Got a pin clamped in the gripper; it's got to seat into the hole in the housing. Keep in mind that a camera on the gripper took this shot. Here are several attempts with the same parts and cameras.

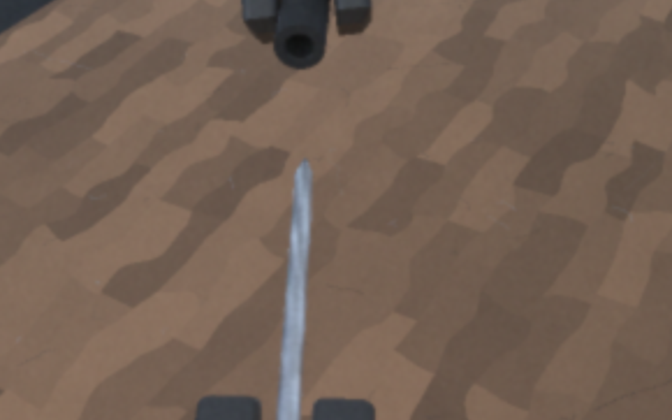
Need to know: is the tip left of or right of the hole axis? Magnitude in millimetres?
right, 3 mm

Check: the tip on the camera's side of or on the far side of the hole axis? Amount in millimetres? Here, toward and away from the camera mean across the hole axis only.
far side, 3 mm
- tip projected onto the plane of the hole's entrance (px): (316, 64)

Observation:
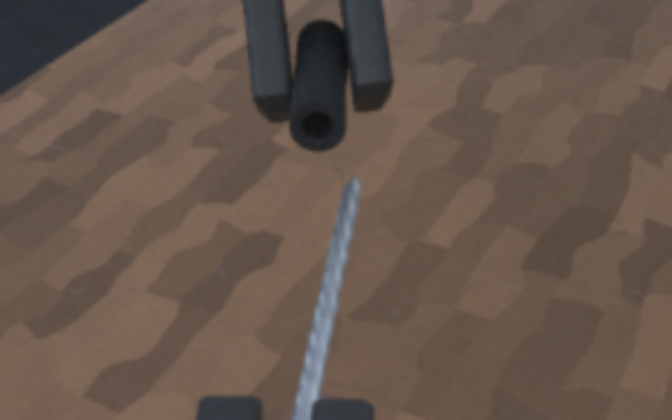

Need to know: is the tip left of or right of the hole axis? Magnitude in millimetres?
right, 5 mm

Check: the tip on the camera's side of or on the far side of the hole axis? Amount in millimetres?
far side, 4 mm
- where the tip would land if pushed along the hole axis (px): (355, 153)

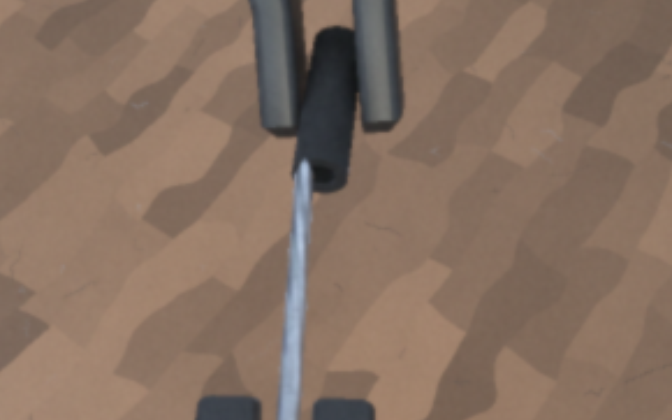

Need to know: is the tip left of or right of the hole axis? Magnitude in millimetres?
left, 2 mm

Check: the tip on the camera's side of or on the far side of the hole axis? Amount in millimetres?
camera's side, 6 mm
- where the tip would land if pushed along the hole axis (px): (307, 145)

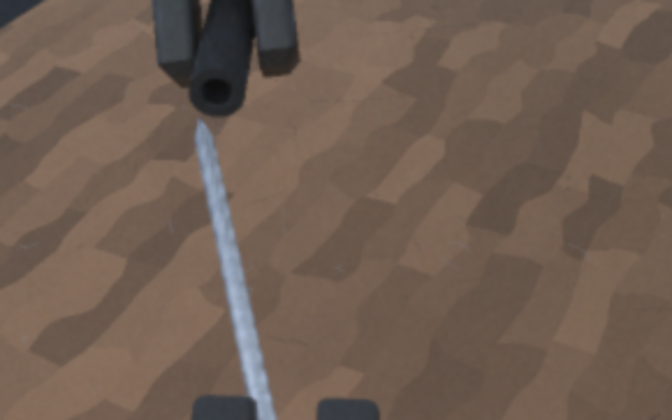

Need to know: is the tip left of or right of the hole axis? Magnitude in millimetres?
left, 1 mm

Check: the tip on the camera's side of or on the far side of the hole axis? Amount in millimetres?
camera's side, 2 mm
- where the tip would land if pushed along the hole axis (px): (208, 77)

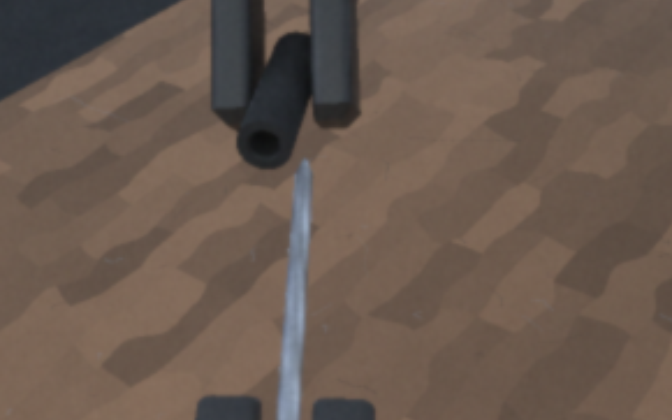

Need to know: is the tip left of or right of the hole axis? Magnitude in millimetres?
right, 6 mm

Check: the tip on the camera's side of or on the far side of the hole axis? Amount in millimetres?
camera's side, 2 mm
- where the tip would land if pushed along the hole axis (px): (308, 149)

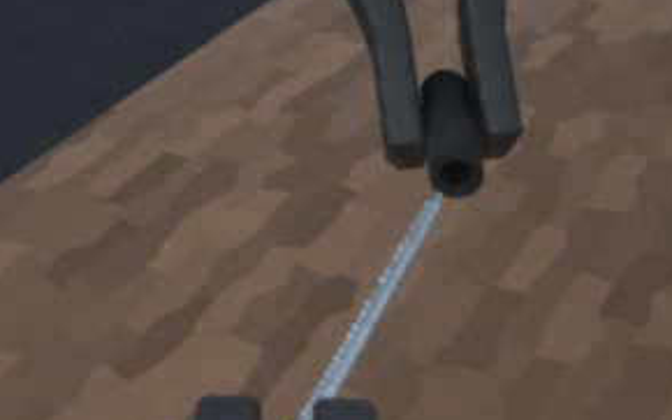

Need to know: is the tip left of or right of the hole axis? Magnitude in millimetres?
left, 2 mm

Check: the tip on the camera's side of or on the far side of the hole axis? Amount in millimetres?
camera's side, 4 mm
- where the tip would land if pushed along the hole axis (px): (435, 149)

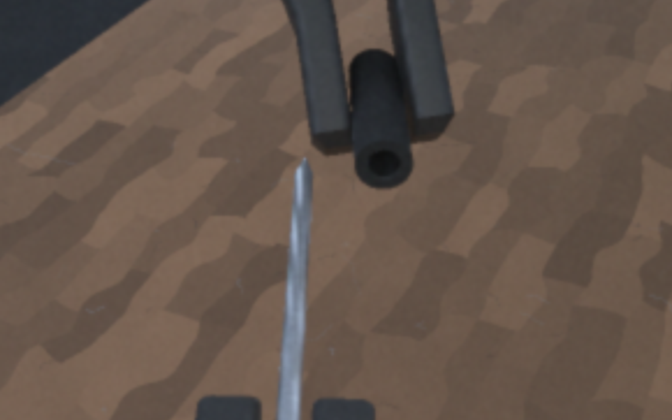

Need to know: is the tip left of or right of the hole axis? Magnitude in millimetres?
left, 10 mm

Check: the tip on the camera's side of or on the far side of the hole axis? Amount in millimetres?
camera's side, 2 mm
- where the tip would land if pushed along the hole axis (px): (305, 158)

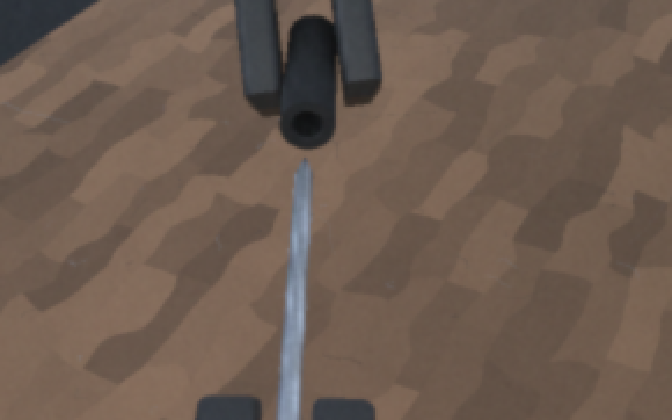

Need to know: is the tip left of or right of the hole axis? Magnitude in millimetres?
0 mm

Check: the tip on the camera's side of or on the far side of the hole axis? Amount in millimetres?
0 mm
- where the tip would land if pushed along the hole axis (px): (307, 126)
